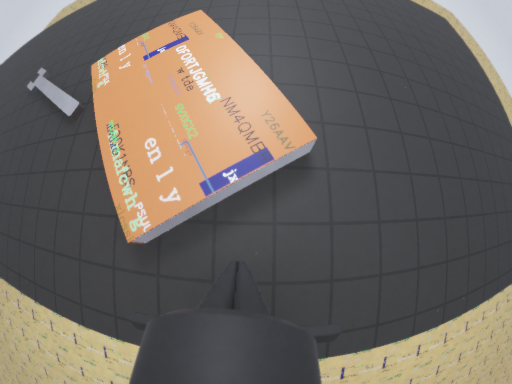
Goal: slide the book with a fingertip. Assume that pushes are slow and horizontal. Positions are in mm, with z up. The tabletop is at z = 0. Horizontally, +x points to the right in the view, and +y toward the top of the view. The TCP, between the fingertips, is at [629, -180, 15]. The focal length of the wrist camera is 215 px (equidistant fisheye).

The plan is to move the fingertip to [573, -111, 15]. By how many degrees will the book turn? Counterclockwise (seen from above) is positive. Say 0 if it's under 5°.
-8

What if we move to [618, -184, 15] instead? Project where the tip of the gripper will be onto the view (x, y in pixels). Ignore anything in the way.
[221, 269]
